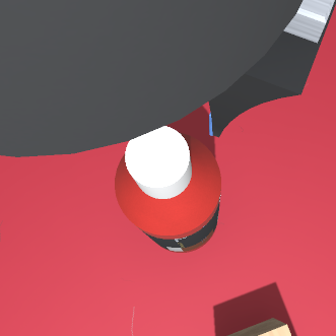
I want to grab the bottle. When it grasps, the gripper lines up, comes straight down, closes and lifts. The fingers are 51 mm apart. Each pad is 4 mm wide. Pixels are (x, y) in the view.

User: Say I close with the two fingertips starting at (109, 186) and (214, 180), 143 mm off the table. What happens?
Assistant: It's held firmly, and lifts cleanly.
